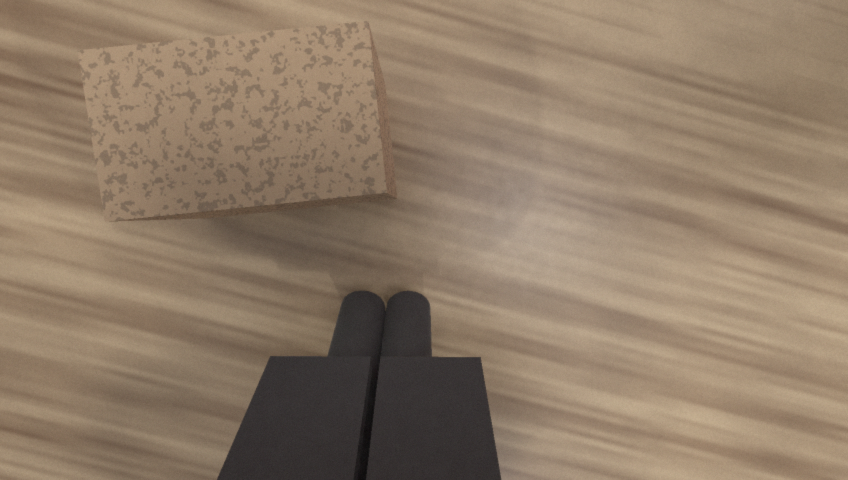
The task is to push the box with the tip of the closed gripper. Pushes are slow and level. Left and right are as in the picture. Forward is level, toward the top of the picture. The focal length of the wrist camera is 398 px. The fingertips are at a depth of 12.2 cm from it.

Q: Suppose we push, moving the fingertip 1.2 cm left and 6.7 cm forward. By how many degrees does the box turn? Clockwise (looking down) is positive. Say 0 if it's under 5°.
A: -36
